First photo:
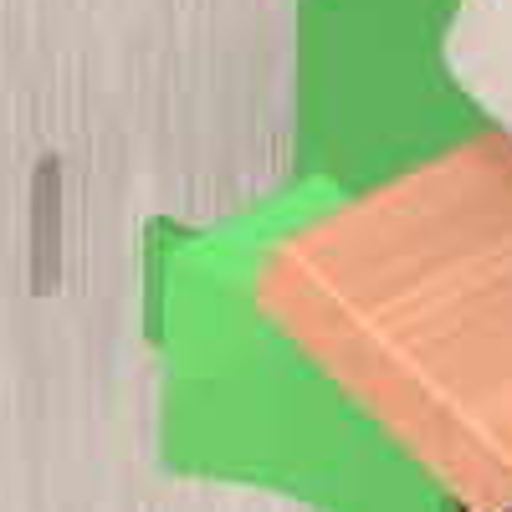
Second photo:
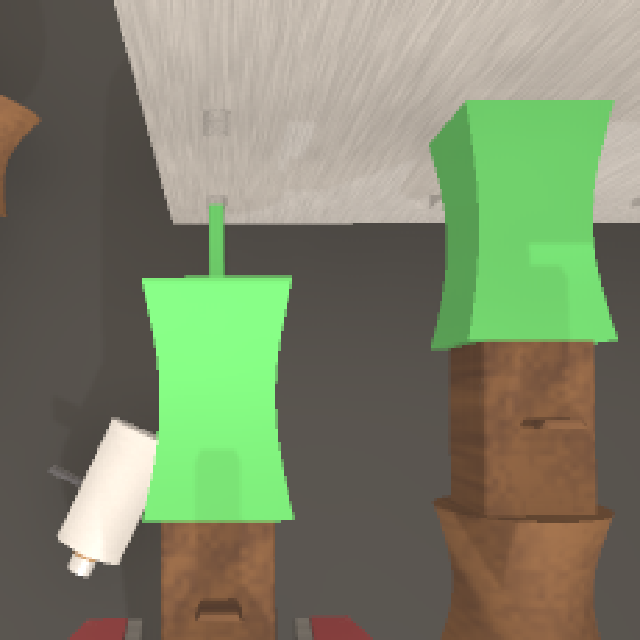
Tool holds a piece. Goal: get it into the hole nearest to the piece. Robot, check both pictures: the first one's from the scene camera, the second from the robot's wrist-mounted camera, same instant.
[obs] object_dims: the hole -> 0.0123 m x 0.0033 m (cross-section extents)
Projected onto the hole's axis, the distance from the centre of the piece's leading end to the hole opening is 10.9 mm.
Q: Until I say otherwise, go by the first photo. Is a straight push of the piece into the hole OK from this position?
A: Yes. It's lined up and straight, so guide it straight in.
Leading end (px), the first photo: (150, 276)
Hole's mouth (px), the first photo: (46, 226)
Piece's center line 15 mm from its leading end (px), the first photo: (298, 348)
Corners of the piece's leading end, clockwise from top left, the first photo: (144, 221), (159, 213), (157, 331), (141, 339)
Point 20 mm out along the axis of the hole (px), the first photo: (240, 320)
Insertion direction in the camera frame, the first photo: [-0.74, -0.37, 0.56]
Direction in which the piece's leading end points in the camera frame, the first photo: [-0.74, -0.37, 0.56]
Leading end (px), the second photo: (216, 212)
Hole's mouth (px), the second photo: (216, 123)
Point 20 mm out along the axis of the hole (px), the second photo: (217, 286)
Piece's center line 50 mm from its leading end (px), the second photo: (218, 623)
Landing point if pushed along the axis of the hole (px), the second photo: (216, 123)
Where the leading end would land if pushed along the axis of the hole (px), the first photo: (46, 226)
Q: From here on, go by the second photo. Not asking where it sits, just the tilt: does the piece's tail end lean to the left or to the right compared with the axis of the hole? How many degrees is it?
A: 0°
